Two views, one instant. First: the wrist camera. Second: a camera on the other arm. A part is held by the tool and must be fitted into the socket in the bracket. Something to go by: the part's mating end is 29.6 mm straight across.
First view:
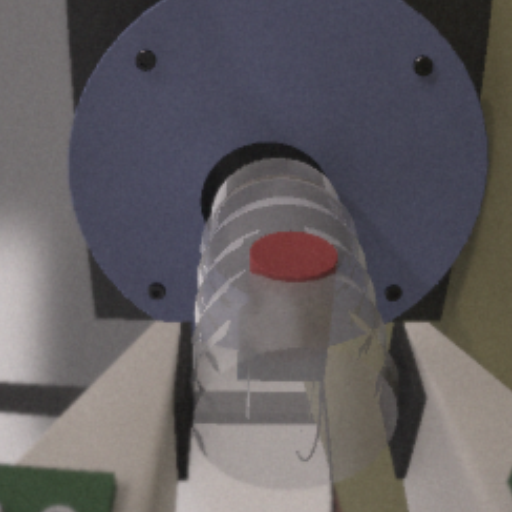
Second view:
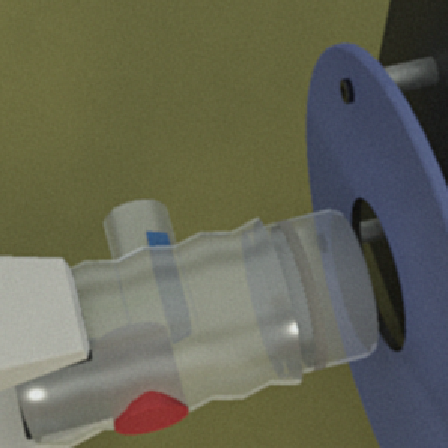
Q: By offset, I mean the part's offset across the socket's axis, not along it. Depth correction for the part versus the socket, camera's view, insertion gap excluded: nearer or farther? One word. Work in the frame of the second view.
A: nearer
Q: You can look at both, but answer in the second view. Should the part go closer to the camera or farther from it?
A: Closer
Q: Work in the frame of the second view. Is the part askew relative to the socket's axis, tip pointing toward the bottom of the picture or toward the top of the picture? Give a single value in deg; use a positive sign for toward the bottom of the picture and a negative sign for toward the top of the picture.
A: 0.0
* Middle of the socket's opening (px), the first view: (266, 203)
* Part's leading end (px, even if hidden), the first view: (276, 215)
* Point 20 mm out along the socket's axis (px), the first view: (269, 247)
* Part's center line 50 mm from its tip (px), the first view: (290, 356)
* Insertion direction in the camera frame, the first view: [0.03, -0.46, 0.89]
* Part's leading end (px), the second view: (353, 281)
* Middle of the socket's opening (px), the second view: (377, 275)
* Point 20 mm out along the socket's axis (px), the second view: (277, 300)
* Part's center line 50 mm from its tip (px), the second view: (103, 345)
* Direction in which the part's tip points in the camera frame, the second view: [0.97, -0.25, 0.09]
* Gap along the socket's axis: 4.3 mm
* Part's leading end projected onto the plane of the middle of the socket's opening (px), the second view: (374, 276)
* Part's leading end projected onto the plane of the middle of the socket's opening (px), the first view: (275, 206)
